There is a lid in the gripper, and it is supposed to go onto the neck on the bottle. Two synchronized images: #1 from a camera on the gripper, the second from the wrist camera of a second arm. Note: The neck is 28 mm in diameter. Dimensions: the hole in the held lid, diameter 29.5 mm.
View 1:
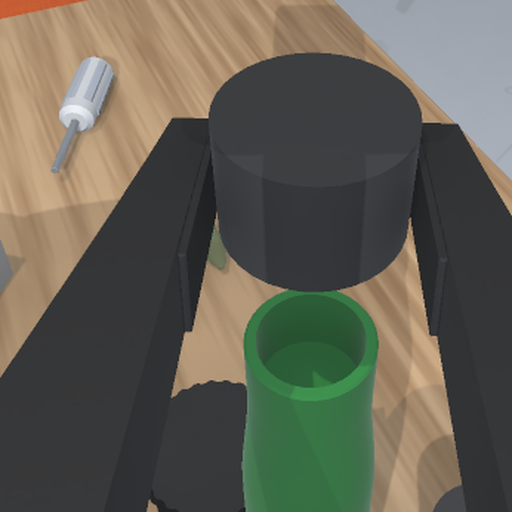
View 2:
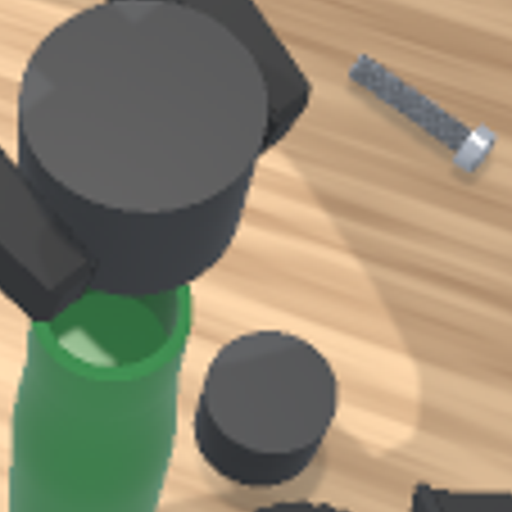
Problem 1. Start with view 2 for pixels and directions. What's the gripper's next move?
It's lined up and straight, so guide it straight on.
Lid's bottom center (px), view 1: (313, 218)
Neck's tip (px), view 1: (311, 338)
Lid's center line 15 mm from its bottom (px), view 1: (314, 154)
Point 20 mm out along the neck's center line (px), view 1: (312, 275)
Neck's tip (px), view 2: (111, 304)
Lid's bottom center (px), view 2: (129, 196)
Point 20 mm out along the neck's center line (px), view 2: (120, 246)
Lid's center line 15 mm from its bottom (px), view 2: (137, 139)
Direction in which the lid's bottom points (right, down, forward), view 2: [-0.01, 0.33, 0.94]
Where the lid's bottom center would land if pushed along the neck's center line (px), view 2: (112, 306)
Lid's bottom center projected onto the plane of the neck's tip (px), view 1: (311, 337)
